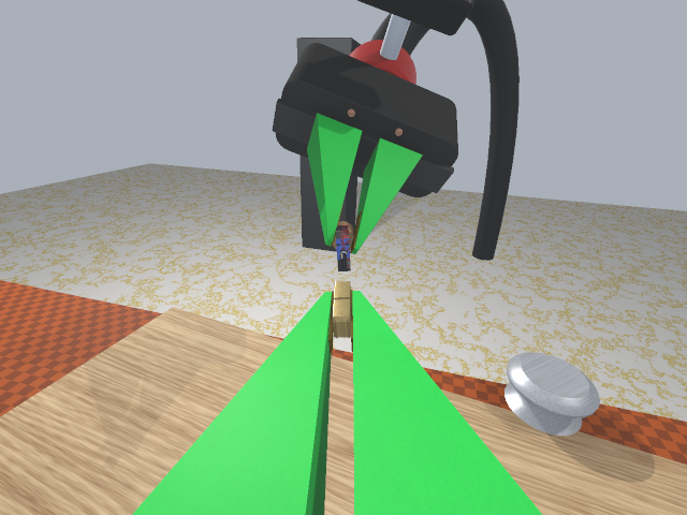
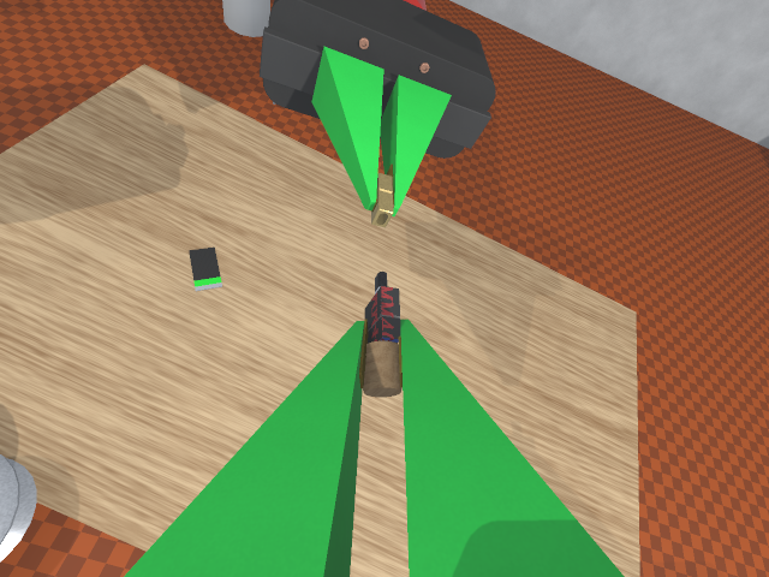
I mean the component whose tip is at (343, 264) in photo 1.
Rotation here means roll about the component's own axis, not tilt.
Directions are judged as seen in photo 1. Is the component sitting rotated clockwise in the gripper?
no
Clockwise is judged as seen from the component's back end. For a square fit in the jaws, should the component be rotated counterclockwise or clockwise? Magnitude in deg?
23° counterclockwise
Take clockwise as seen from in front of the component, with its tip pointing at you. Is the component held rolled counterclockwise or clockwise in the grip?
counterclockwise
